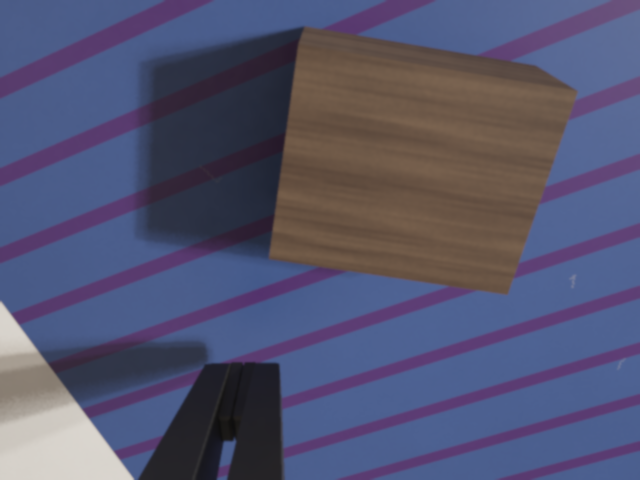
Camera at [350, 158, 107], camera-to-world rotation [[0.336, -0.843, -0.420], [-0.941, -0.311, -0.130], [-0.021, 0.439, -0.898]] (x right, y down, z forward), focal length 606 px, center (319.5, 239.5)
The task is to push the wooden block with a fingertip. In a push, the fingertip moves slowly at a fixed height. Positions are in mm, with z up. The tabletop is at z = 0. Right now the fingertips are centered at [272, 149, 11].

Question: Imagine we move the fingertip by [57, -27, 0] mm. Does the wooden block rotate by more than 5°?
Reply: Yes

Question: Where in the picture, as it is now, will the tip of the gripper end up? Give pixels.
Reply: [501, 158]
